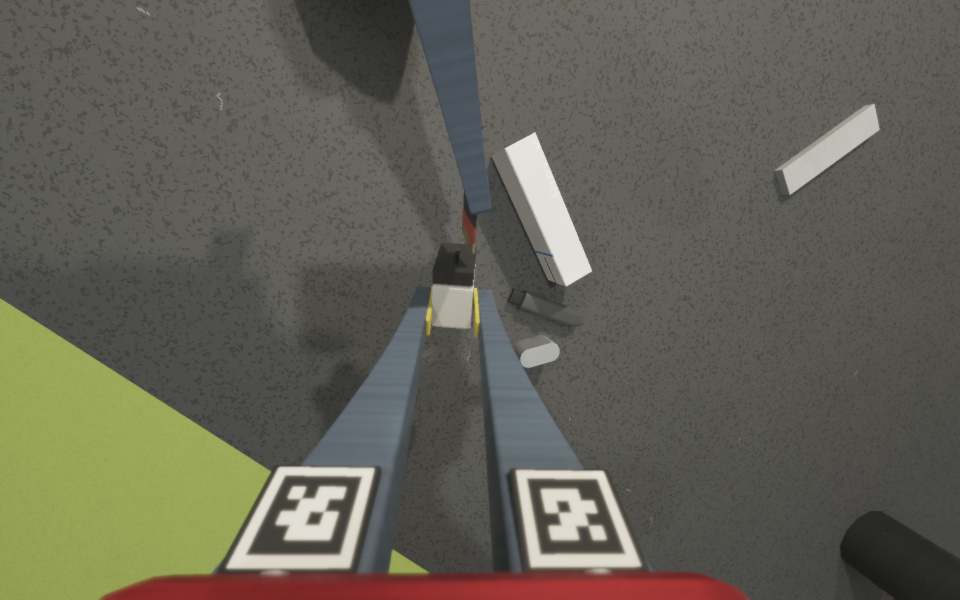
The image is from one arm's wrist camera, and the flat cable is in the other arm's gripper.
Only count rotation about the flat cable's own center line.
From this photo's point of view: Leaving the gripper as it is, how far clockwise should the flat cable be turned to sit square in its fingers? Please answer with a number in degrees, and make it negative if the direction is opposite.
9
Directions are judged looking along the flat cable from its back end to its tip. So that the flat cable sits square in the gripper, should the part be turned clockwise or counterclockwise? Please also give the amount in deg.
9° clockwise
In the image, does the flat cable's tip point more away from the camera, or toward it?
Away
